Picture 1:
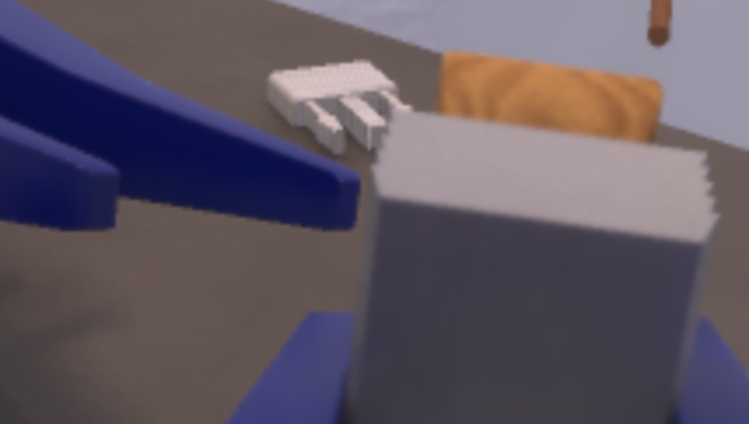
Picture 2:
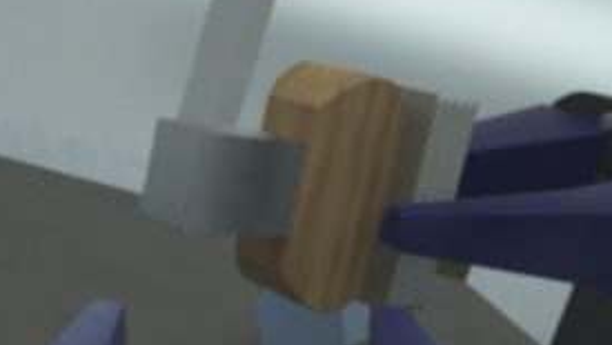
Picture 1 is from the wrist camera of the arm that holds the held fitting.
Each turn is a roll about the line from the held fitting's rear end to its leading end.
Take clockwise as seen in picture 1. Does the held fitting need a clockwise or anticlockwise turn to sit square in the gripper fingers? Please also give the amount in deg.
7° anticlockwise
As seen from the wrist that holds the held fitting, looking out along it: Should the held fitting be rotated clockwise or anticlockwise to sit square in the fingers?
Anticlockwise
